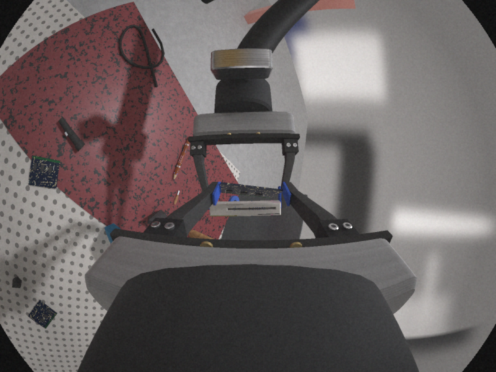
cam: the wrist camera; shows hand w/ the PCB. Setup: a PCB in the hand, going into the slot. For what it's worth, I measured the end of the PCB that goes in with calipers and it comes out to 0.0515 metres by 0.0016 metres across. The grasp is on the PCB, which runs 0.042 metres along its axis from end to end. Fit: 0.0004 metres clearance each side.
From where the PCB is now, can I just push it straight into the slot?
No. Tilt the PCB's back end 8 degrees left and 17 degrees down in the image, pivoting on its leading end. Twist it 8 degrees counterclockwise, as seen from its back end. Move the PCB 6 mm right and 16 mm down in the image. Then slide it straight in.
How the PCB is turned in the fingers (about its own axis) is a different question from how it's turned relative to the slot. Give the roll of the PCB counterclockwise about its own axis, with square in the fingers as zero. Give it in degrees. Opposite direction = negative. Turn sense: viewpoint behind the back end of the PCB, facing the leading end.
-5
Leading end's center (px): [245, 194]
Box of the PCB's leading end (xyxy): [221, 191, 269, 198]
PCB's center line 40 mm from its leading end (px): [252, 187]
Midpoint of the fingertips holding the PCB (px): [251, 186]
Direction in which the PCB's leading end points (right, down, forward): [-0.15, 0.20, 0.97]
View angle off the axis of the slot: 13 degrees
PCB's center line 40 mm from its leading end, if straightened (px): [245, 201]
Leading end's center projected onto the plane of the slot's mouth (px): [245, 194]
